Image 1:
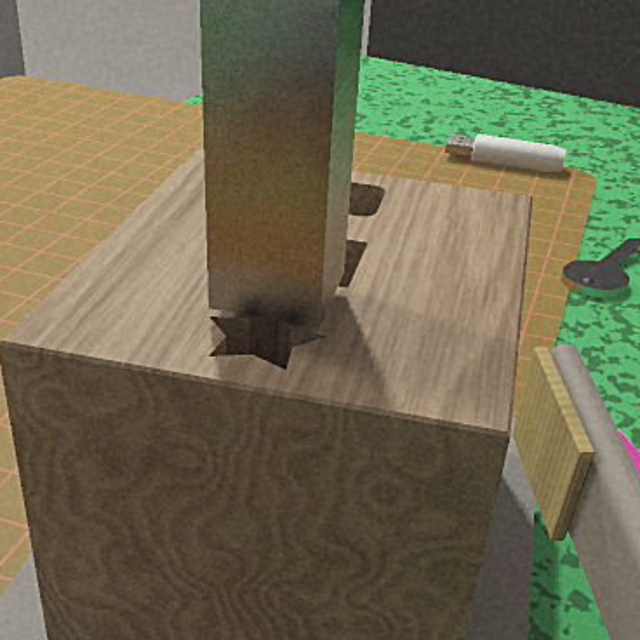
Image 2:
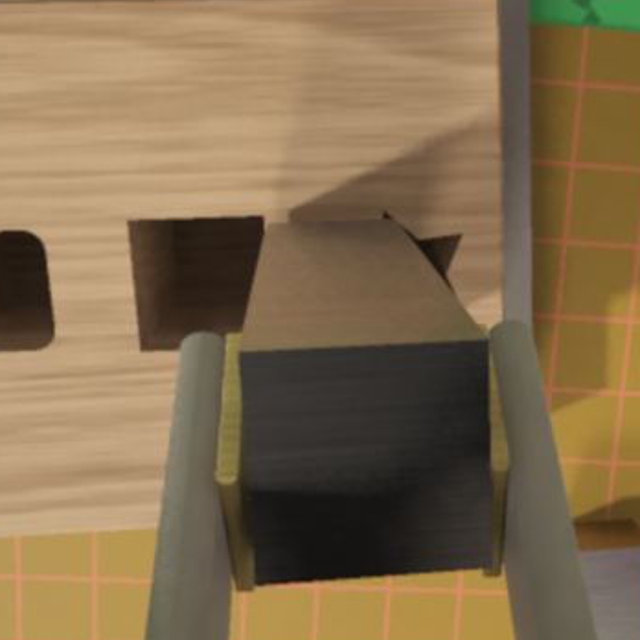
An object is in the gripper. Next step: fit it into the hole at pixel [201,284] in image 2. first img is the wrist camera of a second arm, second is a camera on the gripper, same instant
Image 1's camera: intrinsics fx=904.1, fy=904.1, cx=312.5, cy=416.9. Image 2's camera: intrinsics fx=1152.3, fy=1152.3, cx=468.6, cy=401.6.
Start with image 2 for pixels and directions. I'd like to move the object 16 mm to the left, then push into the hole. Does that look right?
No. Tilt the object's rear end 2 degrees to the left, pivoting on its tip. Then make that move, and push it straight in.

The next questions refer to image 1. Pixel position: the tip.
[278, 289]

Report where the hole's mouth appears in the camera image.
[306, 256]

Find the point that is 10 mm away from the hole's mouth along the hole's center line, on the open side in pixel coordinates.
[310, 193]

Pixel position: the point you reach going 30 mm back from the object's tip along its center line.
[284, 63]

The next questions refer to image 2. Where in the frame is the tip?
[334, 283]

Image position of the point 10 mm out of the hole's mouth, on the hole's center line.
[190, 298]

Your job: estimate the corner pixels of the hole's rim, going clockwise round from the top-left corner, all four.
[126, 219], [264, 215], [273, 346], [140, 352]

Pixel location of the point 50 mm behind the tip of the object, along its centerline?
[354, 384]

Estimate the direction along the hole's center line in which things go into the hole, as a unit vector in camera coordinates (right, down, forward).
[-0.10, -0.26, 0.96]

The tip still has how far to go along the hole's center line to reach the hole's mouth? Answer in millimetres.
2 mm

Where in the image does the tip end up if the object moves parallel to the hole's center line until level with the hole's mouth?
[334, 280]

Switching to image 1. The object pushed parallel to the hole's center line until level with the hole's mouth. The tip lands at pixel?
[278, 304]

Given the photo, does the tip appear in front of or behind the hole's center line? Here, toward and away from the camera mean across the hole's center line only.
In front

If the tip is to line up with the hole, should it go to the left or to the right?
Right

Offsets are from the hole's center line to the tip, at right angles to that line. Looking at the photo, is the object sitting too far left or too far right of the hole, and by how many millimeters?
Too far left, 4 mm
